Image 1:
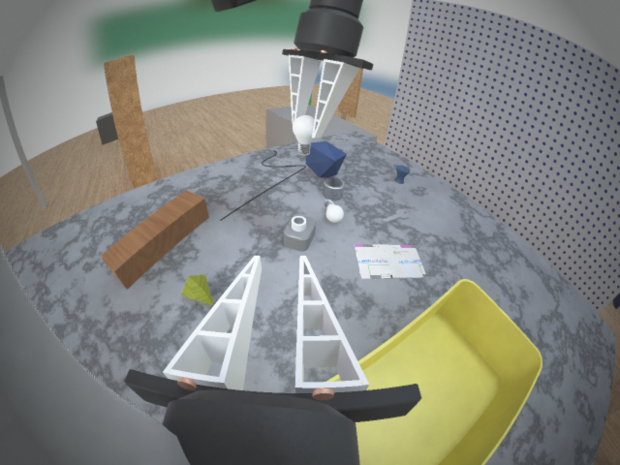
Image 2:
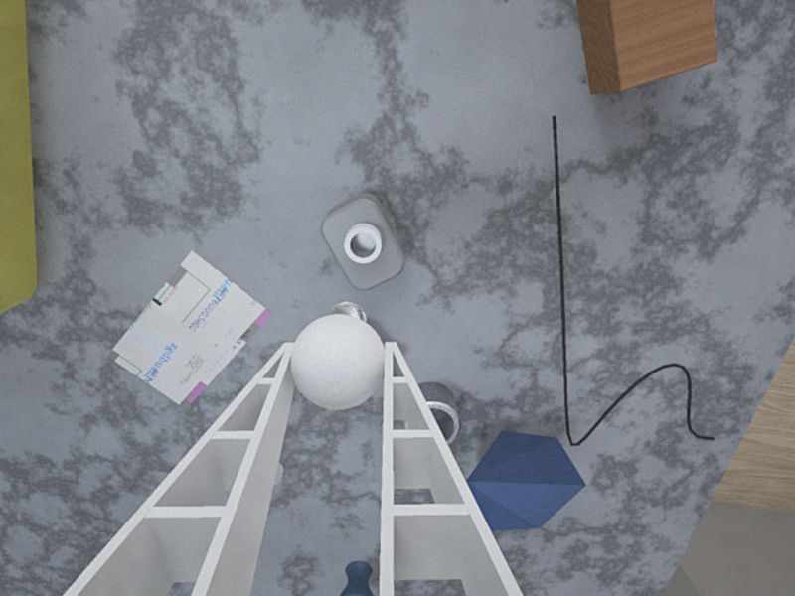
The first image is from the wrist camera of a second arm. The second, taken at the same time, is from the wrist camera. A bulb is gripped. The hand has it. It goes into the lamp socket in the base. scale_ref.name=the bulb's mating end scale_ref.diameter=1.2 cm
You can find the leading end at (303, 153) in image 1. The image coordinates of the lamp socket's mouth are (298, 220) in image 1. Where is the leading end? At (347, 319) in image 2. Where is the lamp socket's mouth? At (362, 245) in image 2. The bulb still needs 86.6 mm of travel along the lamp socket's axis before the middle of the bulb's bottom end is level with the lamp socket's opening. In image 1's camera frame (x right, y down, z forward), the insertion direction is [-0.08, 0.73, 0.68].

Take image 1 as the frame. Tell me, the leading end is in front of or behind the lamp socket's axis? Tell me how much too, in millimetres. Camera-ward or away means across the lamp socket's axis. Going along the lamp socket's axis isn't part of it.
0 mm

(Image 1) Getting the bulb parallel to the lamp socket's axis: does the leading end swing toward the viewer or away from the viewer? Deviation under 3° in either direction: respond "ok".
ok

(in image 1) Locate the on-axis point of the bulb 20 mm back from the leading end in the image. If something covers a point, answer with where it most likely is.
(305, 134)

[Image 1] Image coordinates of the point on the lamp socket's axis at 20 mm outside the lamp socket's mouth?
(299, 207)

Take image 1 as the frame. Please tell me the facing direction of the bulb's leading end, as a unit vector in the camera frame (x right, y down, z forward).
[-0.08, 0.73, 0.68]

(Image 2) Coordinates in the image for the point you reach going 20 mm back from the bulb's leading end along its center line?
(341, 349)

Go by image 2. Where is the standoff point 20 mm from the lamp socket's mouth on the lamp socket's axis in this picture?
(360, 257)

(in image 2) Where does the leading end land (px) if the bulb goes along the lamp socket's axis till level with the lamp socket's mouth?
(362, 245)

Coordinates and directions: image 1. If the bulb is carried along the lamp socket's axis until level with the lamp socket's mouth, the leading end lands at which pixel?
(299, 220)
